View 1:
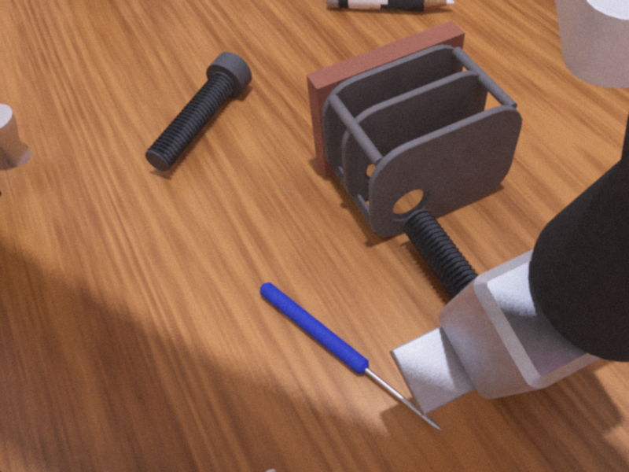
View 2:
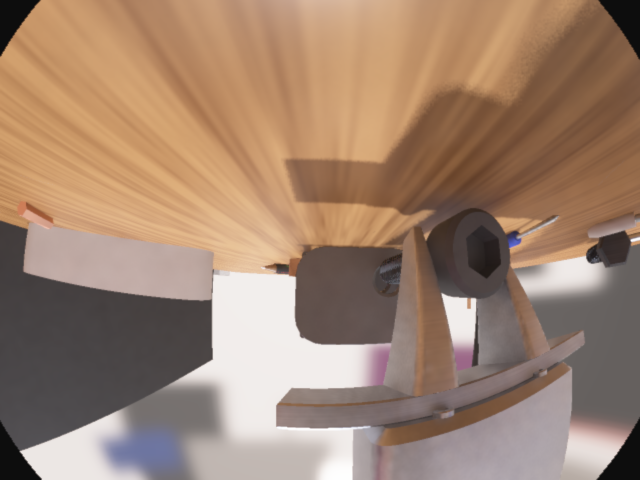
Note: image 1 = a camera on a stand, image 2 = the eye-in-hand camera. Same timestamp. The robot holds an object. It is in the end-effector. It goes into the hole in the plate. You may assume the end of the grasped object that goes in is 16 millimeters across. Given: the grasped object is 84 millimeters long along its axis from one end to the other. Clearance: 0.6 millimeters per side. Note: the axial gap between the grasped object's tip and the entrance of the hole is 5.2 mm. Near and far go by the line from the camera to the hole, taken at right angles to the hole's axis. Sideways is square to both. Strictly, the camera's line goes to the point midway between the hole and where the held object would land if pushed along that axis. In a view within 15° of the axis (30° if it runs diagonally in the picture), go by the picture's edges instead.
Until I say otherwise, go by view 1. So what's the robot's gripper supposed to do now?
Shift the object 2.1 mm to the right and 5.1 mm toward the viewer. Then slide it straight in.
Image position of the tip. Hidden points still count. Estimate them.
(415, 220)
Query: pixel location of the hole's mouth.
(410, 205)
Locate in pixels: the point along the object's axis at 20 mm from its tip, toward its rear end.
(438, 250)
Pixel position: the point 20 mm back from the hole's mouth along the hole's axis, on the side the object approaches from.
(433, 235)
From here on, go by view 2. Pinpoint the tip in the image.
(391, 271)
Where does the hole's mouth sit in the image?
(388, 280)
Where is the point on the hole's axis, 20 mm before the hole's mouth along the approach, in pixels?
(399, 279)
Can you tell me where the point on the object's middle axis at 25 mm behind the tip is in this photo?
(406, 268)
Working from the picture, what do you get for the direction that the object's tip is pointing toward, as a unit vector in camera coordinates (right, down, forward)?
[0.00, 0.19, 0.98]
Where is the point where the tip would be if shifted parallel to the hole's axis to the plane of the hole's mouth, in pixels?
(388, 271)
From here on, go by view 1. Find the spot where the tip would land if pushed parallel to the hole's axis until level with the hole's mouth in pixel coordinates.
(410, 212)
